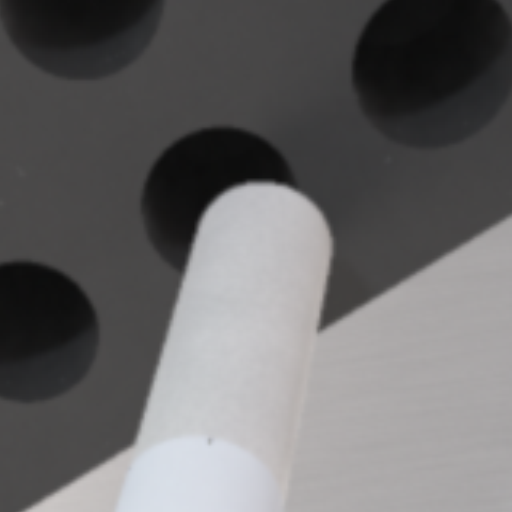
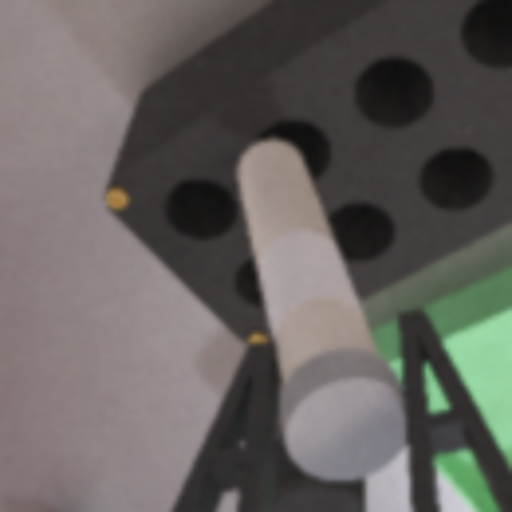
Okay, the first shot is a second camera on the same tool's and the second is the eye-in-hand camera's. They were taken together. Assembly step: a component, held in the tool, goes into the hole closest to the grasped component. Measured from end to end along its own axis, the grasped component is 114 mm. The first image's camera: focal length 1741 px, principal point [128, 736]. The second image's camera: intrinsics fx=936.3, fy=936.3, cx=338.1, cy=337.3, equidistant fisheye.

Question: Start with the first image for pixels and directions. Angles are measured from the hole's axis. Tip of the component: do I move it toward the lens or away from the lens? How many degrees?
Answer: Away from the lens, 8°
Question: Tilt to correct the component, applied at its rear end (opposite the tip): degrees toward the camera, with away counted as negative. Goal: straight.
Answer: 8°
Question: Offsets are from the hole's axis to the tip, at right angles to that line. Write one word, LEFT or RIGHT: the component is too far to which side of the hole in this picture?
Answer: RIGHT
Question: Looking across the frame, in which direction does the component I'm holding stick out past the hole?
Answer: To the right.
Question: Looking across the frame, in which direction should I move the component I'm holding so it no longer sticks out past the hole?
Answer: To the left.
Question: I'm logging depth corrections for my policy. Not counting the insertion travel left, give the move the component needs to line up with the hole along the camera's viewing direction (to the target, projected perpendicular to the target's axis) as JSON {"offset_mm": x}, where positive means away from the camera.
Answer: {"offset_mm": -1.9}
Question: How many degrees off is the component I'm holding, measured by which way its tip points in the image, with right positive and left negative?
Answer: 11°
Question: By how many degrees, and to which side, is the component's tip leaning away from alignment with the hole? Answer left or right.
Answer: 11 degrees, right
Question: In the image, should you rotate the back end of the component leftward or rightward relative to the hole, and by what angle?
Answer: Rightward, 11°
